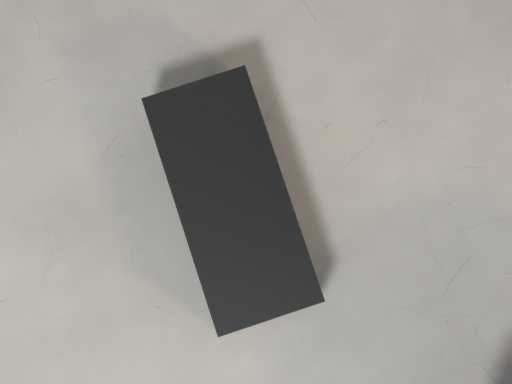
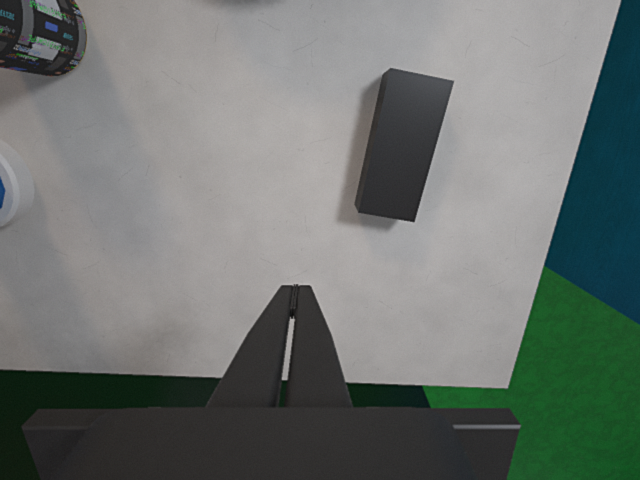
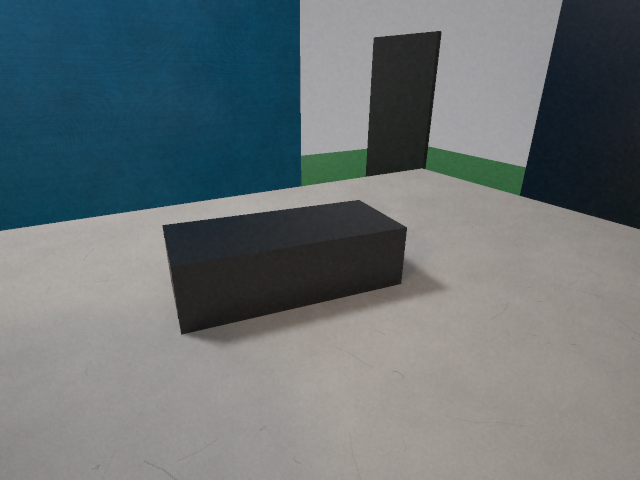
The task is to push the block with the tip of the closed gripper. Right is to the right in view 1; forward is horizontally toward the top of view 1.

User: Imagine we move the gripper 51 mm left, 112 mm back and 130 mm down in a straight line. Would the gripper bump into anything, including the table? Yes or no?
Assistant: No
